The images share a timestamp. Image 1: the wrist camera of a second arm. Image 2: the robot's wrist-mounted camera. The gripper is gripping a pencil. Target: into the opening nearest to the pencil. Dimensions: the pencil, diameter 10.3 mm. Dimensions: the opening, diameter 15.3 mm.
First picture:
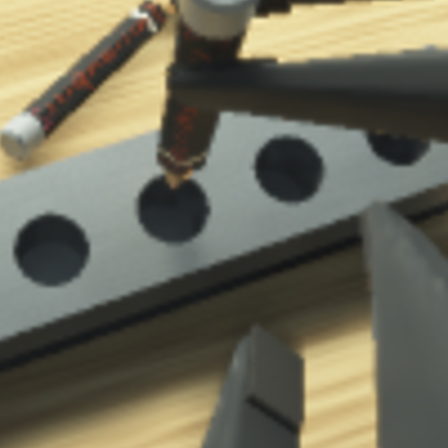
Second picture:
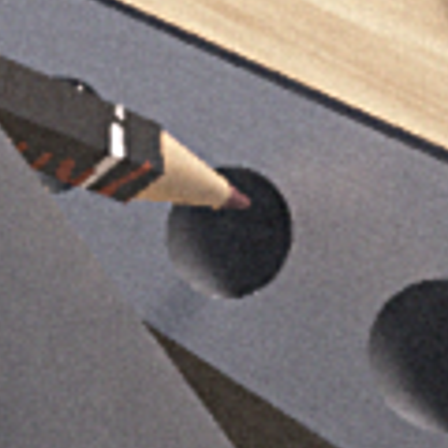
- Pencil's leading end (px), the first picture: (173, 187)
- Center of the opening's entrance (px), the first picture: (173, 208)
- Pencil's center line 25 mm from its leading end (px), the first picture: (181, 149)
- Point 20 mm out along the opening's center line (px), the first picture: (184, 178)
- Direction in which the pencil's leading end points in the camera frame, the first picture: [-0.11, 0.21, 0.97]
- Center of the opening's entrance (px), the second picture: (227, 231)
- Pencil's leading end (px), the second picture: (245, 203)
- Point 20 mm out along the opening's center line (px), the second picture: (133, 196)
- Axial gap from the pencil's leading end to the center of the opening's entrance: 1.7 mm
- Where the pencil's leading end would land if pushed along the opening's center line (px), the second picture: (252, 206)
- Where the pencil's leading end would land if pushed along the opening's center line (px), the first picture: (172, 189)

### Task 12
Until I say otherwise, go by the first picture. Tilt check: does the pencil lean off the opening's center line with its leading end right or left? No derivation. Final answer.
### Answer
Right

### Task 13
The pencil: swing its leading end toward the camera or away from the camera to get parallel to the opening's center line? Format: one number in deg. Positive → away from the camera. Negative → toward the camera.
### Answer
-2.1

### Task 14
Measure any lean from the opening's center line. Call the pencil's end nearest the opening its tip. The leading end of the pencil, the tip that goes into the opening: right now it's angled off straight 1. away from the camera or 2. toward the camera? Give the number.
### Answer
1

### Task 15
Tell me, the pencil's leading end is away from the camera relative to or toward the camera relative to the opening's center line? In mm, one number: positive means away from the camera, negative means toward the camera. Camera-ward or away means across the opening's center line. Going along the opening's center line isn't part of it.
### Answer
3.8

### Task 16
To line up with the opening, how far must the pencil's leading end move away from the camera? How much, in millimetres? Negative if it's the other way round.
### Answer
-3.8

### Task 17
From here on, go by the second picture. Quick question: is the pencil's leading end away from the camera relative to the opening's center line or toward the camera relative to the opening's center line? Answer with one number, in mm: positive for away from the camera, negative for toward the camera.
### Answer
-1.7
